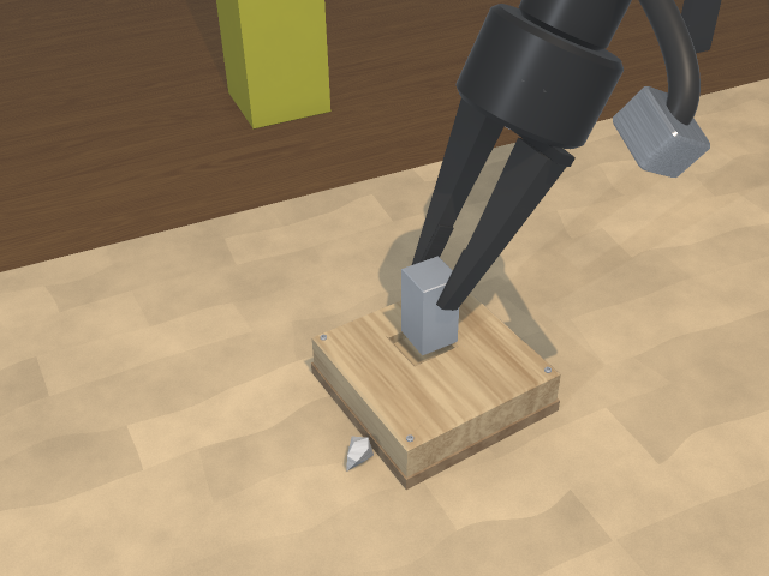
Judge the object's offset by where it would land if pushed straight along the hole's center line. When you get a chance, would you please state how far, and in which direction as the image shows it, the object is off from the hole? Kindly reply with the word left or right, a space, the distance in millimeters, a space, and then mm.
right 4.7 mm
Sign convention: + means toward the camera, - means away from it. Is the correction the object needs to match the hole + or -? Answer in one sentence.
The correction is +.
